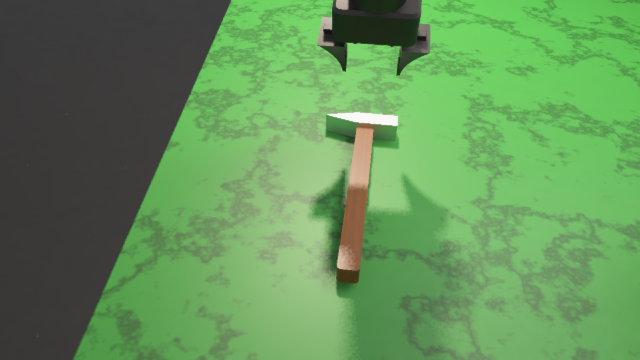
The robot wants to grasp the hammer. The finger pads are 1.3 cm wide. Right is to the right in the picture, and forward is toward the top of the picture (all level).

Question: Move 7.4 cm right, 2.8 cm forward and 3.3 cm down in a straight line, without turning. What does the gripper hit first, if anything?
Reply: Nothing
